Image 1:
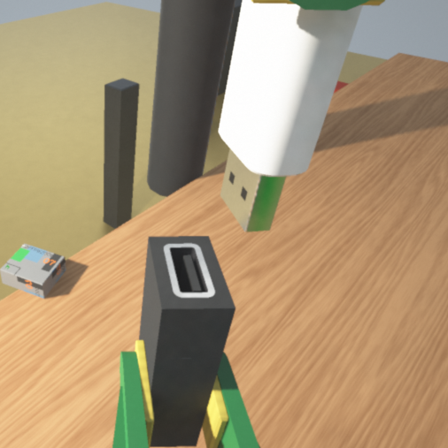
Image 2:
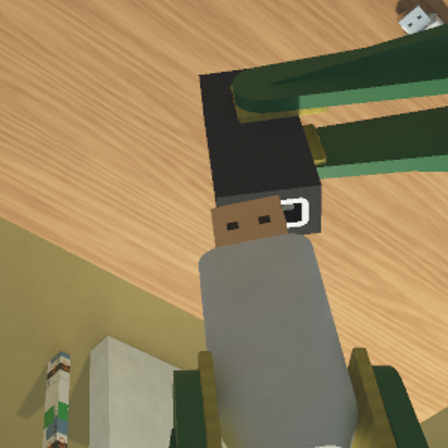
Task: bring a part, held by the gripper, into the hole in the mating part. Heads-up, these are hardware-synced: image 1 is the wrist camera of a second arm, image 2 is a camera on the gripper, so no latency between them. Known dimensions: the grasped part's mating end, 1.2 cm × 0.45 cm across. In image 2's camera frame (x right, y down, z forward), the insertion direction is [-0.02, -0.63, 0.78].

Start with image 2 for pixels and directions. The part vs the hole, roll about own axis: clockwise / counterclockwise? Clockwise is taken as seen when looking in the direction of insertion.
counterclockwise

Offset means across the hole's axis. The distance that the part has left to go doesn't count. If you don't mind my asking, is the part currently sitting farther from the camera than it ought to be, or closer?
closer

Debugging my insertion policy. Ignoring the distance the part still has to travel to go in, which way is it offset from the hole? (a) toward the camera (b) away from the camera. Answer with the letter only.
a

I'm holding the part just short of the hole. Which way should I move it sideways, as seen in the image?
Right.

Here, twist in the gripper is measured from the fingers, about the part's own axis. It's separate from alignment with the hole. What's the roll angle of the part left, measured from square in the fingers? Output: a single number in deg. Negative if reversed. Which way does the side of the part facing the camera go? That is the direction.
14
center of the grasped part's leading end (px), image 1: (243, 212)
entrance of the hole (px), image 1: (187, 268)
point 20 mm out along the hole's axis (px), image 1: (204, 170)
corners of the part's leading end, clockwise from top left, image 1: (219, 195), (242, 194), (270, 231), (244, 233)
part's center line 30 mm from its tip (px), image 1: (289, 28)
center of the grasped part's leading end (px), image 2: (246, 210)
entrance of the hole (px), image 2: (269, 215)
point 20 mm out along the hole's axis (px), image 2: (287, 293)
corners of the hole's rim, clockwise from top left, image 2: (236, 209), (302, 202), (302, 221), (238, 228)
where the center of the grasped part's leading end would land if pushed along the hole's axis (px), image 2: (240, 179)
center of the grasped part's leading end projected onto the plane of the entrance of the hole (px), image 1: (233, 250)
